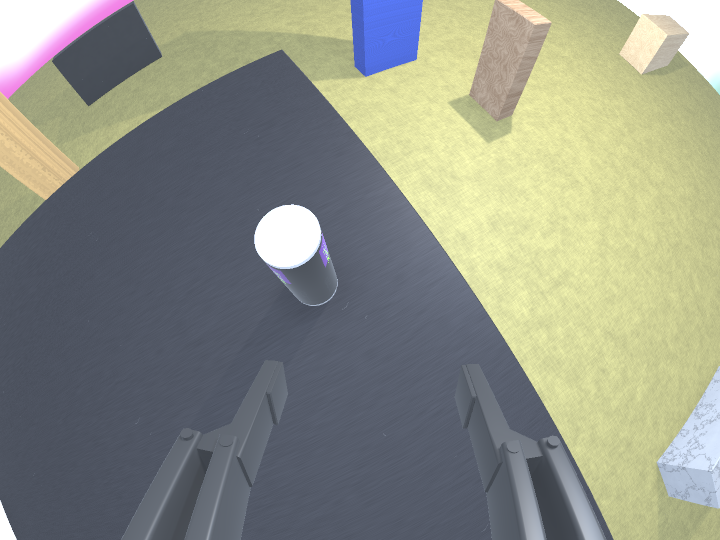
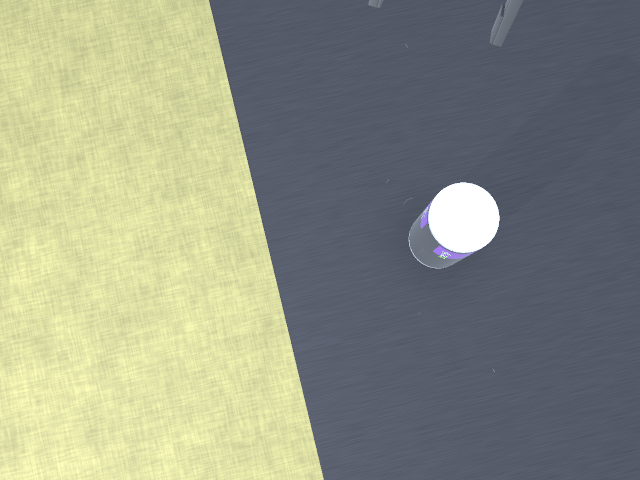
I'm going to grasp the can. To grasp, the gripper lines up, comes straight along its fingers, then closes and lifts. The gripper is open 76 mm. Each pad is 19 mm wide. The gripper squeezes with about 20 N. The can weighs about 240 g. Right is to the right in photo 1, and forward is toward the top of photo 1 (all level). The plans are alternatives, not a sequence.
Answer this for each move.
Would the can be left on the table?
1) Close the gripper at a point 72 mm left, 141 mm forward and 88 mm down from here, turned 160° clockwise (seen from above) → Yes
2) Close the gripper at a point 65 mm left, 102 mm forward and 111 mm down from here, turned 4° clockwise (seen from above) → No
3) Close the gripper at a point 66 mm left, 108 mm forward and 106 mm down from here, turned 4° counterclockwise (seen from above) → No
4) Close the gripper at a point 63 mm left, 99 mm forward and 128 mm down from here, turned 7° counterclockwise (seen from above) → No
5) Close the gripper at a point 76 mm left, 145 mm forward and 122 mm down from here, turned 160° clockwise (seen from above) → Yes
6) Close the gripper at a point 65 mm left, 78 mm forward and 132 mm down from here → Yes
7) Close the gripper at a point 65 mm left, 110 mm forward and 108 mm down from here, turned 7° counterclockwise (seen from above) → No
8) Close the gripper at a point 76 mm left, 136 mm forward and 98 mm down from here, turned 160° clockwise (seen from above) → Yes
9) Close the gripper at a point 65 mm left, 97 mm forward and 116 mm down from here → No
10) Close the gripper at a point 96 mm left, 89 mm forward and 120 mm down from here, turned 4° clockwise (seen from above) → Yes
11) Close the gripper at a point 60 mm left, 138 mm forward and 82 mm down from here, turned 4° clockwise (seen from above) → Yes
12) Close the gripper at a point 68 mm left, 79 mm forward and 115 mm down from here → Yes
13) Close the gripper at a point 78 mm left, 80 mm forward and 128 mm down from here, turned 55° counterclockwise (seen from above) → Yes
